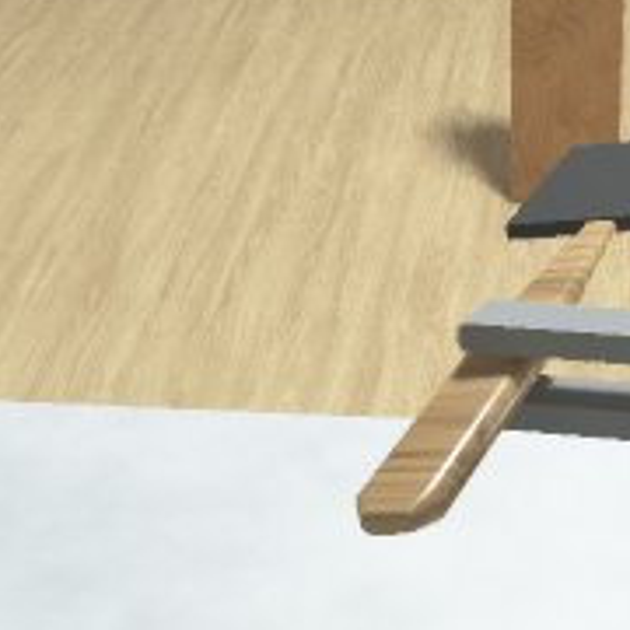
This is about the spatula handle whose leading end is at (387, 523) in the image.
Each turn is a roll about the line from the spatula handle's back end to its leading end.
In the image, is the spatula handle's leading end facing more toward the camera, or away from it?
Toward
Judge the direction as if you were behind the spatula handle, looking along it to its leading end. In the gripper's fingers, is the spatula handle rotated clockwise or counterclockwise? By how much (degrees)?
8 degrees clockwise
